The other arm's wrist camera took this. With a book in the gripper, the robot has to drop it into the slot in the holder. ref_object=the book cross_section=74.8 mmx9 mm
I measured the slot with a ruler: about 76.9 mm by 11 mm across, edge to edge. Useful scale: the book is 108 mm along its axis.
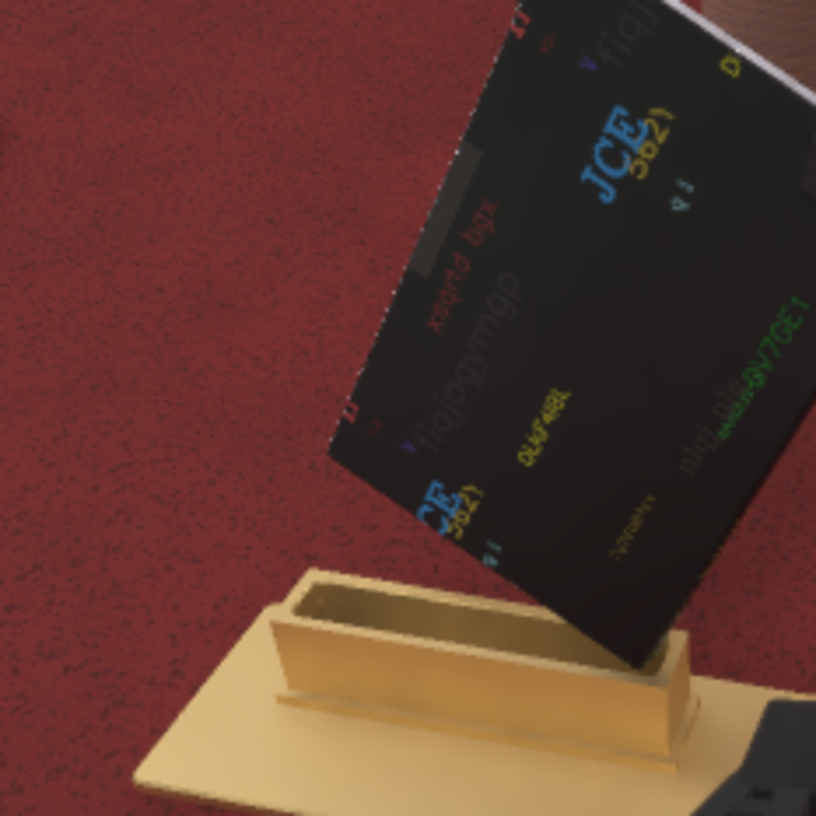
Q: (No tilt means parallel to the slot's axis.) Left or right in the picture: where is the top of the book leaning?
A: Right
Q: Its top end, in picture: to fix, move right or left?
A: left
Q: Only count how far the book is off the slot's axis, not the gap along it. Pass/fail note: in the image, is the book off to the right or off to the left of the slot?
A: Off to the right
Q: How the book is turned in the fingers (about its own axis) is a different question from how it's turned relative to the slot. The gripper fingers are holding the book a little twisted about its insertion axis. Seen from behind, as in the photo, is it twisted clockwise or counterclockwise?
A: Counterclockwise
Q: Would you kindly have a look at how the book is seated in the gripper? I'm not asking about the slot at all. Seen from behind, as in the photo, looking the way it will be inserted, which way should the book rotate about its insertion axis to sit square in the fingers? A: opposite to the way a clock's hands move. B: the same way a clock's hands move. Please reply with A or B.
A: B
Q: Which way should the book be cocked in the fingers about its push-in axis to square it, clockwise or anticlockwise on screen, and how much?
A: clockwise, 15°
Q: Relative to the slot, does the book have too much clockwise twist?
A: Yes.
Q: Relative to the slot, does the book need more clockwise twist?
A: No.
